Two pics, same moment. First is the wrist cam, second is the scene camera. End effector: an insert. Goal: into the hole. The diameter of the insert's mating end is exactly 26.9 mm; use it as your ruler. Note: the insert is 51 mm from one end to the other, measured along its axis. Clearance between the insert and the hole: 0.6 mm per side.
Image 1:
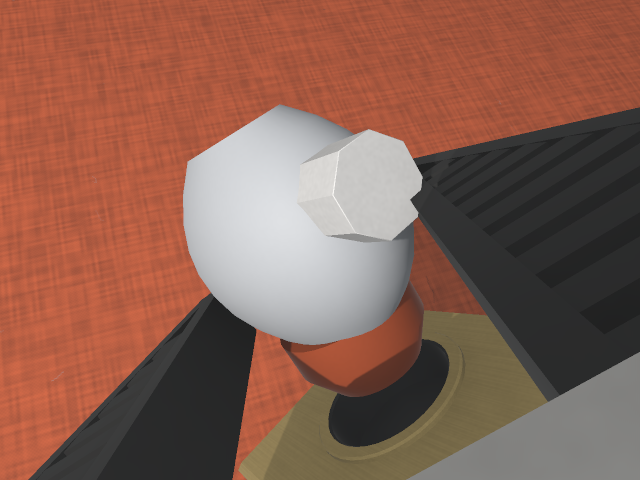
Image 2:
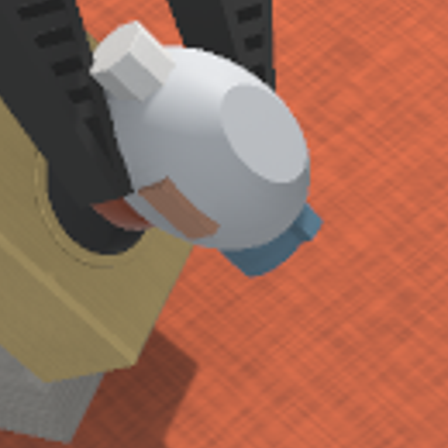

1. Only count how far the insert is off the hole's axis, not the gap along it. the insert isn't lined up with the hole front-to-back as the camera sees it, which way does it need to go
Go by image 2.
back, away from the camera
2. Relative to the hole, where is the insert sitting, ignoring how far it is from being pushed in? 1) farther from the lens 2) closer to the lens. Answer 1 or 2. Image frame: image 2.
2
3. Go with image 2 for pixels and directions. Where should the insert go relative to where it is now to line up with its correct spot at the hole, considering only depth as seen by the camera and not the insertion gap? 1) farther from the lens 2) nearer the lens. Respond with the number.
1
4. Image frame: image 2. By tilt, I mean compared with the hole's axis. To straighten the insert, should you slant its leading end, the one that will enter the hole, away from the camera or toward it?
toward
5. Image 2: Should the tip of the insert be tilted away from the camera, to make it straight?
No
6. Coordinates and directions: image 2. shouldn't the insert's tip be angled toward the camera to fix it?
yes
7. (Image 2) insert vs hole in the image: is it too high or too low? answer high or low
high
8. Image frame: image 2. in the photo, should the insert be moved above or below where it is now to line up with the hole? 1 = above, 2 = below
2
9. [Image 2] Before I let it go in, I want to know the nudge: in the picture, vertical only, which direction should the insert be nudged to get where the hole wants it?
Down
